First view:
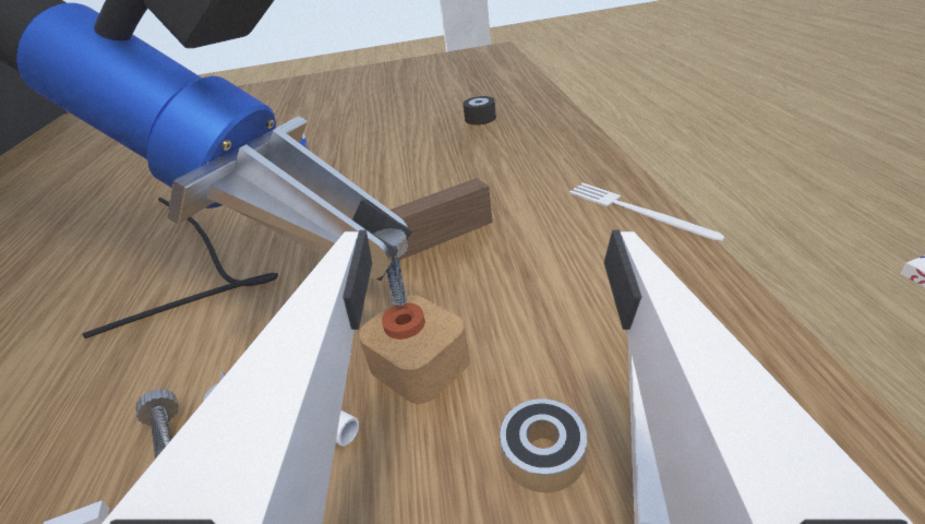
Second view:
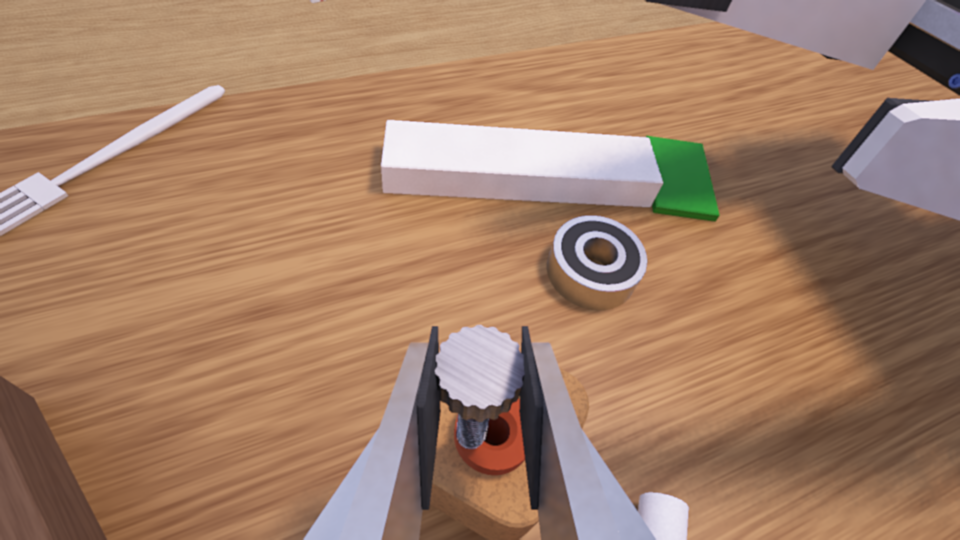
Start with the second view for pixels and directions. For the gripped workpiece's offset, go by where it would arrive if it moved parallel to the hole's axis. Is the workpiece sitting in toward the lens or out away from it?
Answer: in

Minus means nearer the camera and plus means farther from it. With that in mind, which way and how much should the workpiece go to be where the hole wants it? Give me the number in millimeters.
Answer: +5.6 mm

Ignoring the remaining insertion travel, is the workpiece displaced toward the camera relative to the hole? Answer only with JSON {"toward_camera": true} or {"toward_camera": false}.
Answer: {"toward_camera": true}

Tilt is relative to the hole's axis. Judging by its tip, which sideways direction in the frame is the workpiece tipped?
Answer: Right

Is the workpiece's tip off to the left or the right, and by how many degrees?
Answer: The right, 2.6°

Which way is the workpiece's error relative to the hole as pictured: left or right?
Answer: Left

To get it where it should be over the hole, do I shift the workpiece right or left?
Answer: right

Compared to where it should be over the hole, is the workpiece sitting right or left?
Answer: left
